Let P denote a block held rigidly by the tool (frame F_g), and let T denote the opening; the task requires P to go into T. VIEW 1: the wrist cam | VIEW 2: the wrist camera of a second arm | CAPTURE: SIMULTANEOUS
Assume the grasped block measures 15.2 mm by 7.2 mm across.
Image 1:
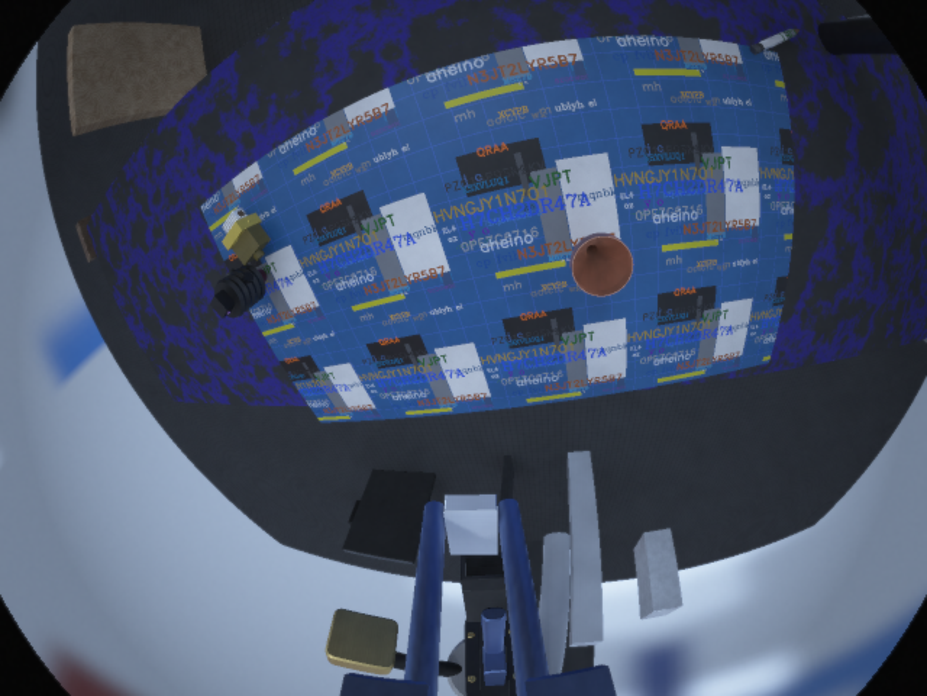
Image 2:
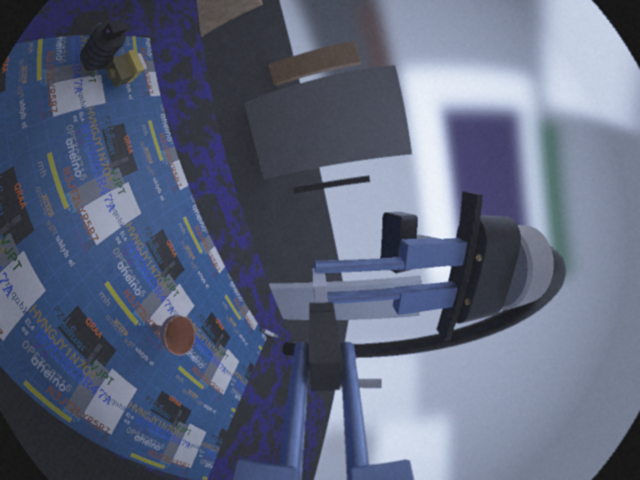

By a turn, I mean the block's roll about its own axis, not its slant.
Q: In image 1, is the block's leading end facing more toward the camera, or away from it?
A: away
